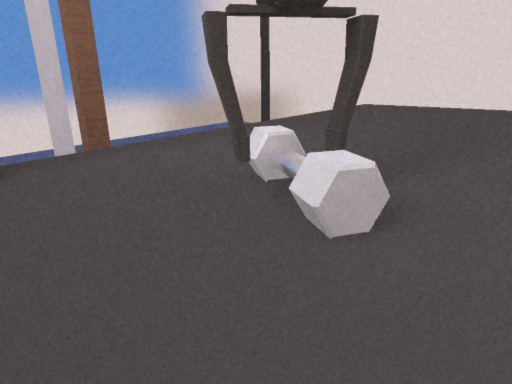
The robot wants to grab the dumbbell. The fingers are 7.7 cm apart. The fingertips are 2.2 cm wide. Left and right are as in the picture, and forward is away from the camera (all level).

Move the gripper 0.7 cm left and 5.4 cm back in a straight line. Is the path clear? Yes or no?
No
